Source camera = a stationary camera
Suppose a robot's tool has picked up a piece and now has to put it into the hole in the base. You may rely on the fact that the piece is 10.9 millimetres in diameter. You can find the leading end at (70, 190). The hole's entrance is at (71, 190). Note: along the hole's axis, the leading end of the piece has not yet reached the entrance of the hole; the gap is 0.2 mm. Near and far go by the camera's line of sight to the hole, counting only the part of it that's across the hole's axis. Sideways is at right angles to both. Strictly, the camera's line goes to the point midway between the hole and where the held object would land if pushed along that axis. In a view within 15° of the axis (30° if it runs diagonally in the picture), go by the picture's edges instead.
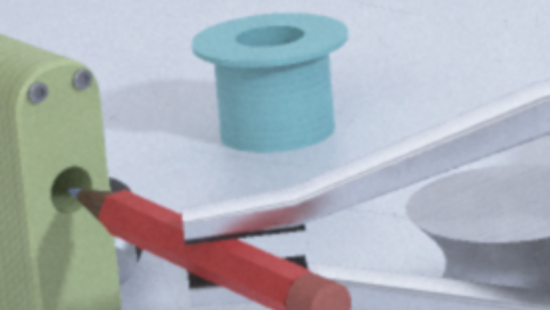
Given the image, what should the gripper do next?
It's lined up and straight, so push it straight in.
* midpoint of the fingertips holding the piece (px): (186, 256)
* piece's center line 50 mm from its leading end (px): (189, 244)
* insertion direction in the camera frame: [-0.68, -0.14, 0.72]
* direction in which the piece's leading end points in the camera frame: [-0.67, -0.15, 0.73]
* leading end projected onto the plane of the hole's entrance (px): (70, 190)
